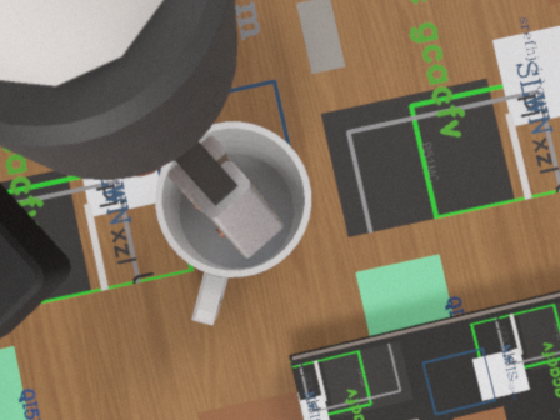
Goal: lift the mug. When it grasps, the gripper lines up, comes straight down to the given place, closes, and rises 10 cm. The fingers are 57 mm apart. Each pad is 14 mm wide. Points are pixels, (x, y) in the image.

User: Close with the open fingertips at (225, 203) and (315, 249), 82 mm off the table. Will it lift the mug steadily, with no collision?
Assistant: Yes
